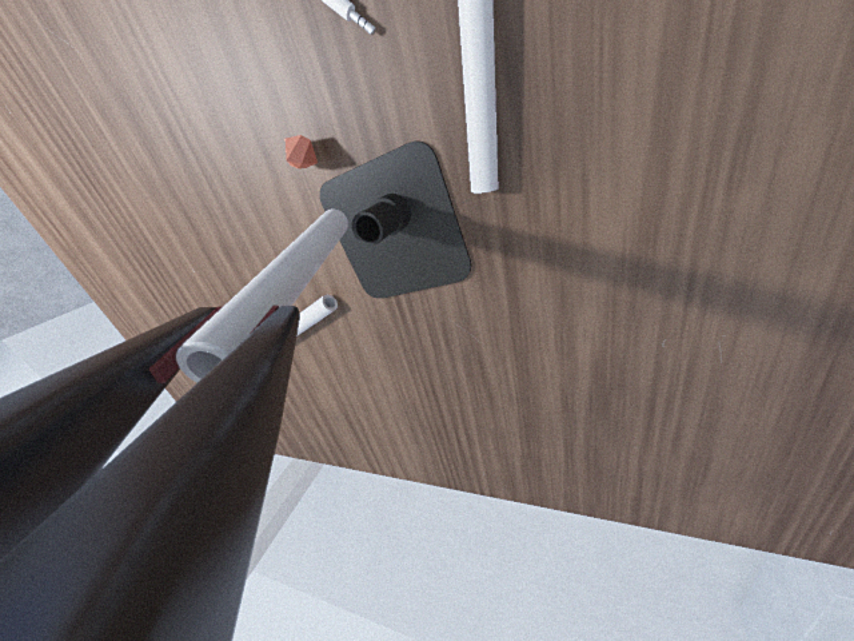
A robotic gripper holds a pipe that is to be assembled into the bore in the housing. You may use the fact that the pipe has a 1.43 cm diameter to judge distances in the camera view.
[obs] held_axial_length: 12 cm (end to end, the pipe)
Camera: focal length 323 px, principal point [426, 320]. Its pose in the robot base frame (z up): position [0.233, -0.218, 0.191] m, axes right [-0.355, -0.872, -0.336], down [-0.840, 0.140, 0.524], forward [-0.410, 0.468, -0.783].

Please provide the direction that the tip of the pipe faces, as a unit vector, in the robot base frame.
[0.10, 0.31, -0.94]
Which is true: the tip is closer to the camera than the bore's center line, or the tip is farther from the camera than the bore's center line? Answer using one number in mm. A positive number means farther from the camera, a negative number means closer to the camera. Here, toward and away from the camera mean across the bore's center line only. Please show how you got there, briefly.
Tip at [335, 222], bore at [366, 229]
Gap along the axis ≈ 2.5 mm
Pushed straight in, it lands at [337, 221]
Its miss has a component of 21.0 px farther from the camera
Scale that way ≈ 1.46 px/mm
Offset = 21.0 / 1.46 = 14.4 mm
Final answer: 14.4
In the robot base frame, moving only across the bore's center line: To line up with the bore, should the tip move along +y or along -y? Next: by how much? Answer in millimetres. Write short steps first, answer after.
Move down in the image ≈ 11.2 mm, along [-0.99, -0.13, 0.00]
Move farther from the camera ≈ -14.3 mm, along [-0.13, 0.99, 0.00]
y: 11.2 × -0.13 + -14.3 × 0.99 = -15.6 mm
Final answer: -y, 15.6 mm
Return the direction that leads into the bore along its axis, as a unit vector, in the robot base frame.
[0.00, 0.00, -1.00]
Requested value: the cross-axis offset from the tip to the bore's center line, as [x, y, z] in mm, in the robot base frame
[-9.3, -15.6, 0.0]
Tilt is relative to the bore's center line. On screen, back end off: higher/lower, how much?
Lower, 8°
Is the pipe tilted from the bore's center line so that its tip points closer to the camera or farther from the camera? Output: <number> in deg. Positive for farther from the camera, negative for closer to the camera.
17
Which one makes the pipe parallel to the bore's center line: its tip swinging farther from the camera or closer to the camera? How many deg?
closer, 17°
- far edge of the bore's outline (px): [357, 234]
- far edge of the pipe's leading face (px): [325, 228]
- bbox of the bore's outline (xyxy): [355, 215, 379, 242]
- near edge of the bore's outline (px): [376, 224]
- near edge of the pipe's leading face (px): [345, 215]
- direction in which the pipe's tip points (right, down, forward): [0.01, -0.54, 0.84]
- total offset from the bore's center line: 18.2 mm
